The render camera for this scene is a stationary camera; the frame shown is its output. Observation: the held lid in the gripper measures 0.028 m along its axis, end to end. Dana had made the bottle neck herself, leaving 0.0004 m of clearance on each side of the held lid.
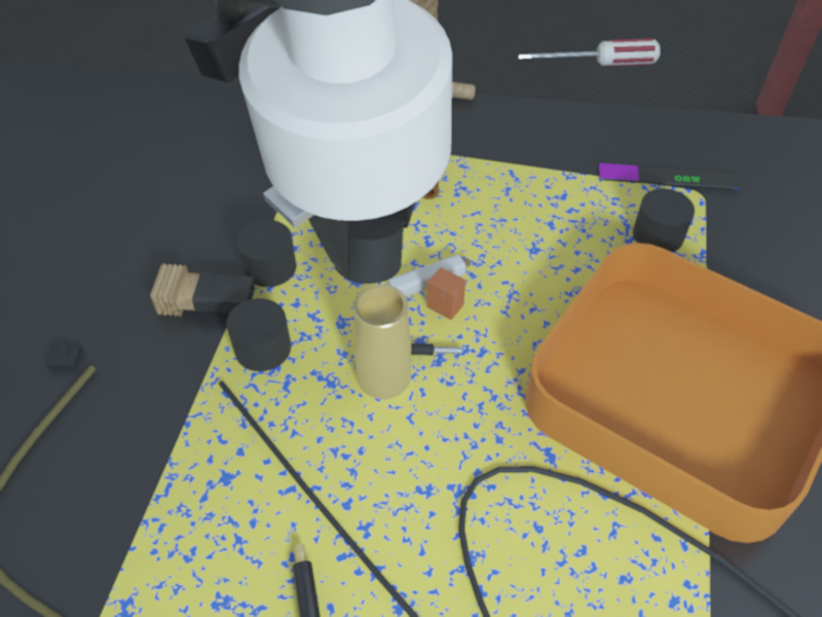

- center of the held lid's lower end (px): x=367, y=262
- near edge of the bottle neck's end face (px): x=382, y=325
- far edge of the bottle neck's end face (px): x=379, y=284
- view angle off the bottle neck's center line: 38 degrees
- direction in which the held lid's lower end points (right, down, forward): [-0.05, 0.75, 0.66]
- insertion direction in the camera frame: [0.00, 0.62, 0.79]
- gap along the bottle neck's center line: 2.65 cm
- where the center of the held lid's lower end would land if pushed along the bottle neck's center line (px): x=369, y=294
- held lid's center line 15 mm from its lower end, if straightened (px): x=366, y=243
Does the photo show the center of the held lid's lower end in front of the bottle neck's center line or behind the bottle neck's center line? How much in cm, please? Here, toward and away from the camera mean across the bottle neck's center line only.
behind, 0.76 cm
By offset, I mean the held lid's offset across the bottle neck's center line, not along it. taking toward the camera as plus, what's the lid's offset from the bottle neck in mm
-7.6 mm
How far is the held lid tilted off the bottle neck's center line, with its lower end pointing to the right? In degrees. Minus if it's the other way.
-4
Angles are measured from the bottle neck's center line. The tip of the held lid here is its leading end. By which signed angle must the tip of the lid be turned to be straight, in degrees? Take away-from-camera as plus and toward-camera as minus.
+10°
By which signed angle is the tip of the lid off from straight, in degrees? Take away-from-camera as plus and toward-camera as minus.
-10°
